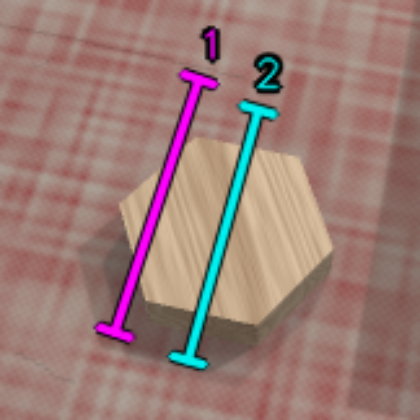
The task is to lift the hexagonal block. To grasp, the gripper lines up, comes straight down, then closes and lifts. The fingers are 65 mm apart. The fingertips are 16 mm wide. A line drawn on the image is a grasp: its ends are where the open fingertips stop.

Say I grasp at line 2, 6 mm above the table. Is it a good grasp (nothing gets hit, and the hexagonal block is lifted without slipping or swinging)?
Yes
